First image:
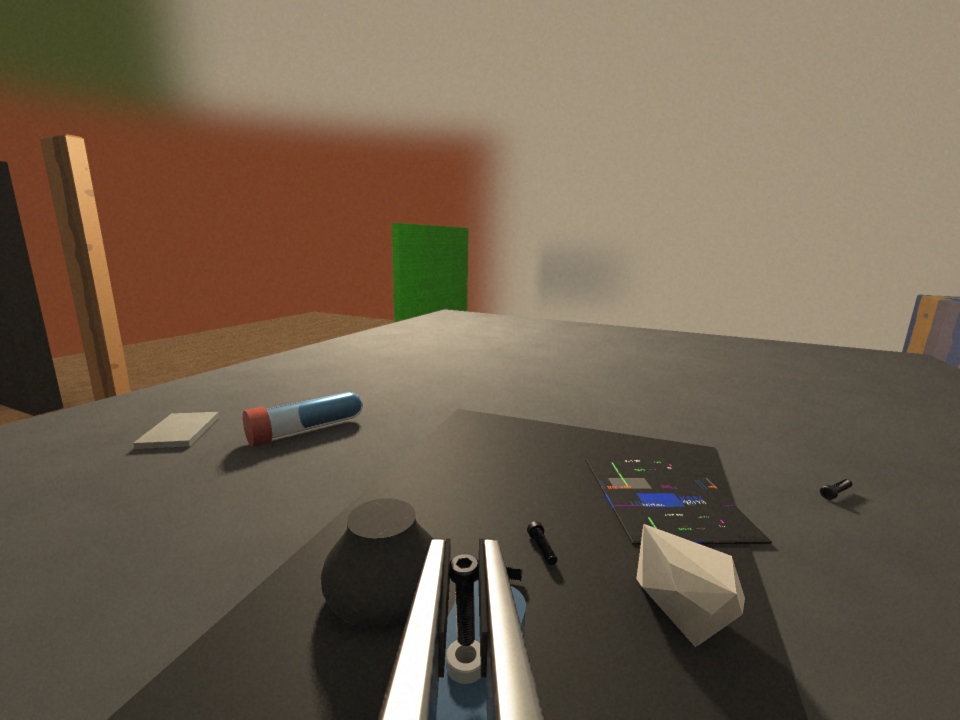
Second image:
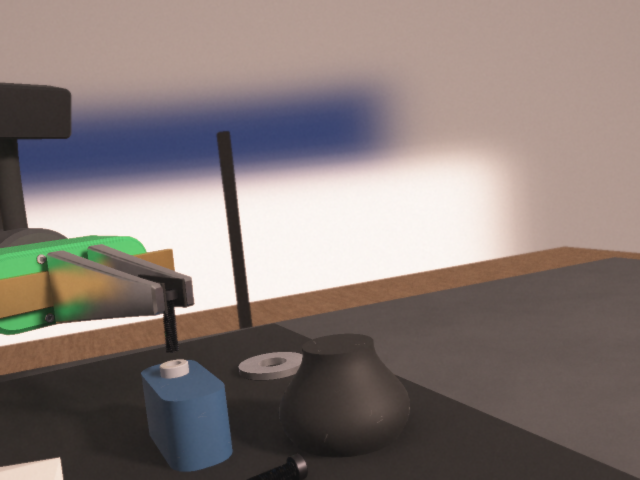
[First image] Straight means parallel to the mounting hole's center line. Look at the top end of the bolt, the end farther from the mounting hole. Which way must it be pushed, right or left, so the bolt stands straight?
Right
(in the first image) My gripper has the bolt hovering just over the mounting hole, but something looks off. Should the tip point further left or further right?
Further left.
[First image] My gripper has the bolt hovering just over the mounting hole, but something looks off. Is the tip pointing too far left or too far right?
Too far right.
